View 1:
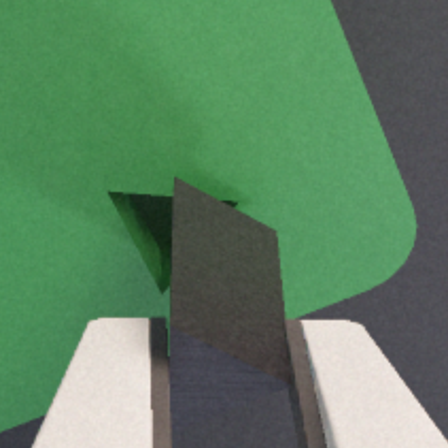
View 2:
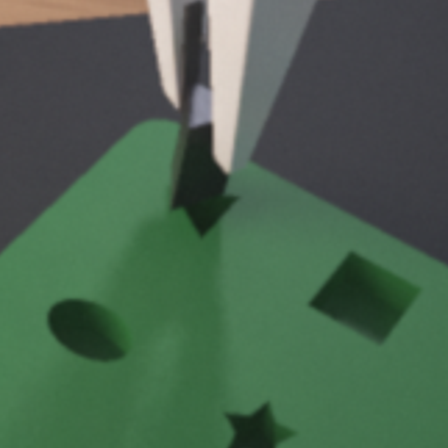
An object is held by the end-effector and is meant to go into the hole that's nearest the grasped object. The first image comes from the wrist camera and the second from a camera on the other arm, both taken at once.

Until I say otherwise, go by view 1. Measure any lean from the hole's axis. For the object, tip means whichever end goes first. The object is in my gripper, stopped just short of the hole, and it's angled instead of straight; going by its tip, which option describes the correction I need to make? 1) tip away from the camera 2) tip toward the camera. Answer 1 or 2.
1
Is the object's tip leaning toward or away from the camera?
It's leaning toward the camera.
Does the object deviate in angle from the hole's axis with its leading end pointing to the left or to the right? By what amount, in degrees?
right, 2.9°
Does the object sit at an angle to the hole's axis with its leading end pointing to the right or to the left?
right
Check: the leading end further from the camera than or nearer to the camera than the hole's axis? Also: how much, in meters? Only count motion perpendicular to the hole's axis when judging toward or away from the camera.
nearer, 0.0015 m
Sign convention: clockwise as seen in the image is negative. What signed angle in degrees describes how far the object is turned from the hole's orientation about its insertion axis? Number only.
-25.7
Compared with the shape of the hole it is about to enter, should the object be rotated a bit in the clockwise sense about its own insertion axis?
No
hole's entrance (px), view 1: [169, 230]
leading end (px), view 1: [207, 228]
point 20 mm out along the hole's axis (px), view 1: [174, 319]
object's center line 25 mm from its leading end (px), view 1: [209, 365]
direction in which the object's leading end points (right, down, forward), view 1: [0.02, -0.56, 0.83]
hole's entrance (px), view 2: [204, 208]
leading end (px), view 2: [188, 189]
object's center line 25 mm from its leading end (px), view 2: [206, 114]
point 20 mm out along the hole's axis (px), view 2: [210, 150]
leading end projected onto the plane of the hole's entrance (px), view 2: [188, 198]
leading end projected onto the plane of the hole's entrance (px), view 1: [205, 216]
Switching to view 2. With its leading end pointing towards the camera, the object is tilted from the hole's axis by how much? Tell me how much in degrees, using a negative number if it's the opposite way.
1.1
